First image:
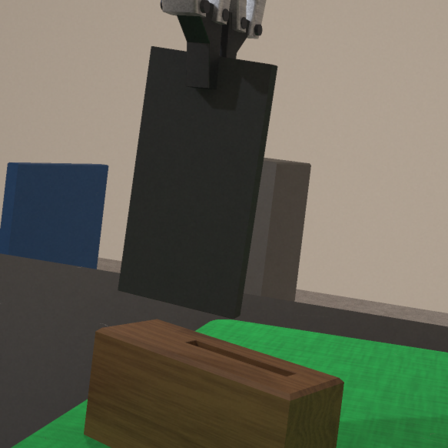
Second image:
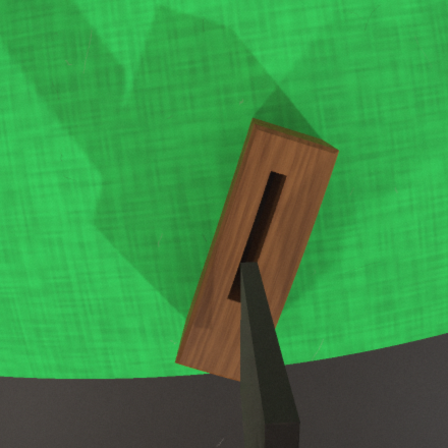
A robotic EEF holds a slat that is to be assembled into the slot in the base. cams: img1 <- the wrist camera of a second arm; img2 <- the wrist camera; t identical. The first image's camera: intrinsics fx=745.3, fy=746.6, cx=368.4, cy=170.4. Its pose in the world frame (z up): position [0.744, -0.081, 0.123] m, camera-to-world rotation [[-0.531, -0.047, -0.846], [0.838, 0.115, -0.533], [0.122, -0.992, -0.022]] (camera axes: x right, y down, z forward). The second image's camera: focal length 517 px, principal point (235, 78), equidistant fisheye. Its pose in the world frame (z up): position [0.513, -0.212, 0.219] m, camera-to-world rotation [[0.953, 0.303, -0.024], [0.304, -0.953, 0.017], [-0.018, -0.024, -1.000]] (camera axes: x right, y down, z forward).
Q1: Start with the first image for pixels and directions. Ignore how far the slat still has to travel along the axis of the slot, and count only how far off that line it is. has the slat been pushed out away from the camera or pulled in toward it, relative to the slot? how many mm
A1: pushed out away from the camera, 14.6 mm

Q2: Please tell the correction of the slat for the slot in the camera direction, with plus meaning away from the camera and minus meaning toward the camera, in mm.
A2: -14.6 mm

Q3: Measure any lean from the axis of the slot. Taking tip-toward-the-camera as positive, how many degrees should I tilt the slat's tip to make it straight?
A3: 4 degrees

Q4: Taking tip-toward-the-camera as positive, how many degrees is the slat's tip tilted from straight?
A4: -4 degrees

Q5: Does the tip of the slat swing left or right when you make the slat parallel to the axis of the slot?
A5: Right

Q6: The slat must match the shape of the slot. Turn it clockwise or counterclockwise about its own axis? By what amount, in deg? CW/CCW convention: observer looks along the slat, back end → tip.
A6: Clockwise, 18°

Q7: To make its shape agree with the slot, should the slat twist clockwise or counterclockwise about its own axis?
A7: Clockwise
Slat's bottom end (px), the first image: (178, 303)
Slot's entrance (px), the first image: (238, 357)
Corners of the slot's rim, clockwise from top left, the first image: (185, 342), (196, 340), (296, 373), (286, 376)
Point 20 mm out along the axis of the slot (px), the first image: (245, 303)
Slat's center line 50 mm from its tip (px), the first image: (196, 174)
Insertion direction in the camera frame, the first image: [-0.12, 0.99, 0.02]
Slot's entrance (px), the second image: (256, 239)
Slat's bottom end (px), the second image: (248, 330)
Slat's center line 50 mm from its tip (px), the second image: (259, 406)
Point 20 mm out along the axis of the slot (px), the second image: (257, 257)
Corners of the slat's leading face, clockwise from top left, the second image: (240, 262), (257, 262), (255, 391), (240, 392)
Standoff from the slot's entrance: 14.9 mm
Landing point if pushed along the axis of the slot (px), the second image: (248, 312)
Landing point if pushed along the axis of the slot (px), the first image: (173, 341)

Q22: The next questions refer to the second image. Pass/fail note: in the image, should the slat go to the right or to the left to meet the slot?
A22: To the right
